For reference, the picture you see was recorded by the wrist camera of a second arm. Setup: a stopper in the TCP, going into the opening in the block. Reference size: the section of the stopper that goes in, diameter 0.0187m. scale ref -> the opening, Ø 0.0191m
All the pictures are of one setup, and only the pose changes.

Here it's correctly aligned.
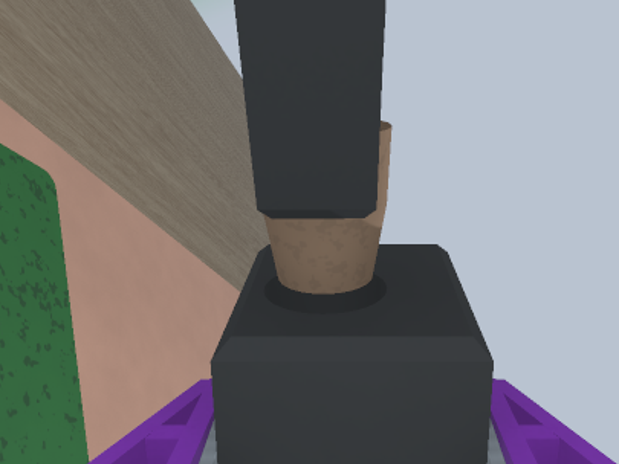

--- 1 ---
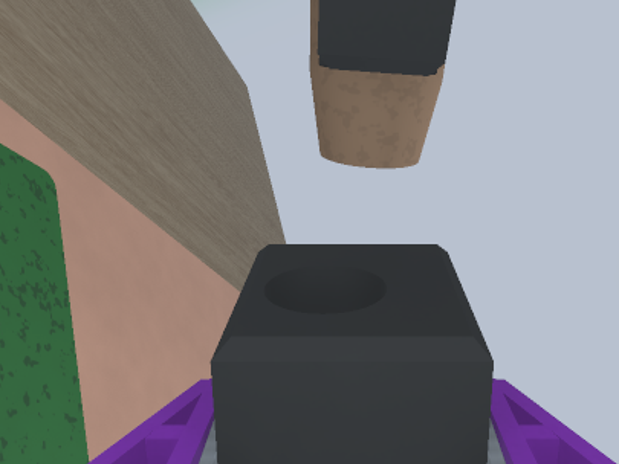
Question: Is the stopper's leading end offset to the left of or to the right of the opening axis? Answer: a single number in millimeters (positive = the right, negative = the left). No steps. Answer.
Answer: 6.7

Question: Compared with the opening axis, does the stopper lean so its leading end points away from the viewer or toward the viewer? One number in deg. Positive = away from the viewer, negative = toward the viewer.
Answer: 1.5

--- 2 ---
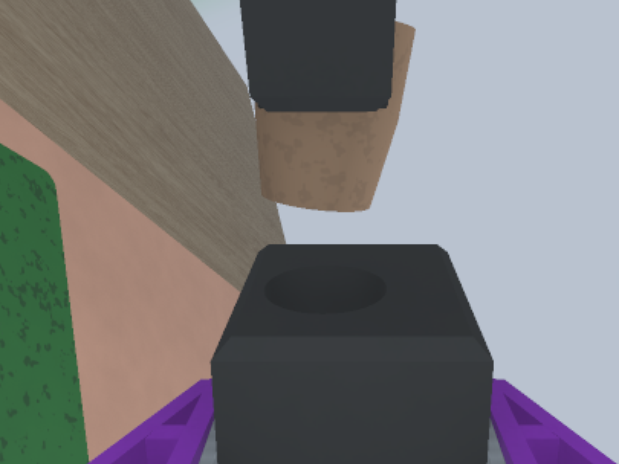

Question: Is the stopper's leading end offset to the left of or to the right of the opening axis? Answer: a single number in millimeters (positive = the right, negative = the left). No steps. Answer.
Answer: -1.2

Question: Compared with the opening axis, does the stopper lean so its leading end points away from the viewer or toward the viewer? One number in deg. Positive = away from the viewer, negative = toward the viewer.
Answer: -5.0

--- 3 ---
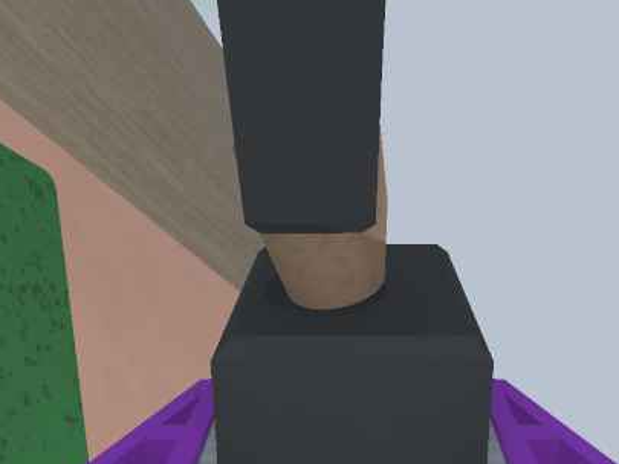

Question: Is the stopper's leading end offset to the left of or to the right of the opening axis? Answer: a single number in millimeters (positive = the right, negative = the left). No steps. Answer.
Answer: 1.6

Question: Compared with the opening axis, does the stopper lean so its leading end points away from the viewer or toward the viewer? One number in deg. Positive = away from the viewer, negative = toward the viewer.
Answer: 7.3

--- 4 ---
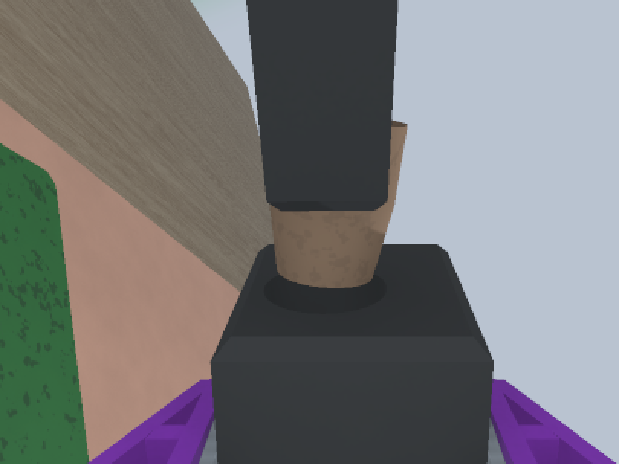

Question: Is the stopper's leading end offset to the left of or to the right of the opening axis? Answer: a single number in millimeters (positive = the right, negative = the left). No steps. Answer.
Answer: -0.1

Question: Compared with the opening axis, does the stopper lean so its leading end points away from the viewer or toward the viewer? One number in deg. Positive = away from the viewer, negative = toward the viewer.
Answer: -3.0
